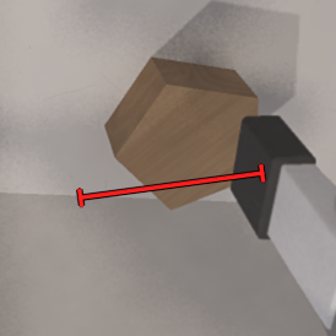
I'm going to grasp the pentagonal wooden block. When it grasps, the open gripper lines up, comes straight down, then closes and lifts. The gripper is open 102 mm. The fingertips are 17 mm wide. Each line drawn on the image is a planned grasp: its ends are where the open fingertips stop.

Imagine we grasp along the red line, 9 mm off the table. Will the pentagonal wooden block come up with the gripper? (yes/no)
no
